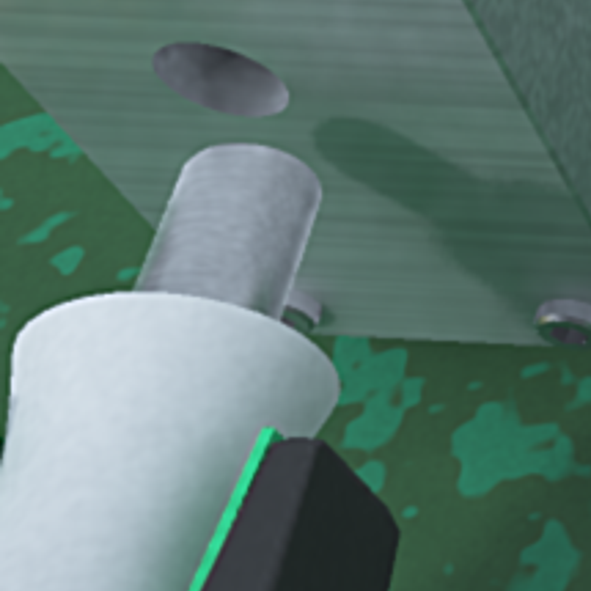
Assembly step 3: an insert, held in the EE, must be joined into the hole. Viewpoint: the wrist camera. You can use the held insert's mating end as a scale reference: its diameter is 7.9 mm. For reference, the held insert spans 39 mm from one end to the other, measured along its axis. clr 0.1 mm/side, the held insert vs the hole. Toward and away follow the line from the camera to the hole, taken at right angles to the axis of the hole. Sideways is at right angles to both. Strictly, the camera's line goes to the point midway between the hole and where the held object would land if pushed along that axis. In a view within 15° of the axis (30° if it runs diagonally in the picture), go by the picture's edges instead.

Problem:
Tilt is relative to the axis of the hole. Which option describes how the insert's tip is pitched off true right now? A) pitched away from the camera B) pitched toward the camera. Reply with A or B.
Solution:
A
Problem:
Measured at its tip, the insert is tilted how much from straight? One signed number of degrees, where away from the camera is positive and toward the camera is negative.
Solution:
+10°
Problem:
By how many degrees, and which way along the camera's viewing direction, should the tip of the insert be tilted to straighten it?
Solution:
10° toward the camera
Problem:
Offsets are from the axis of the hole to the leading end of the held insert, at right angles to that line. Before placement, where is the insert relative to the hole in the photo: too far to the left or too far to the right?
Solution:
It's too far to the right.
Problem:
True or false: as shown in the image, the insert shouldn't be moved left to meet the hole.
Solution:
False
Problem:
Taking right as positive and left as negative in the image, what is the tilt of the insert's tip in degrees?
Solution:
-5°
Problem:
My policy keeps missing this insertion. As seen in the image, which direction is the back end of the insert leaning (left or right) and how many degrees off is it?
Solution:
Right, 5 degrees
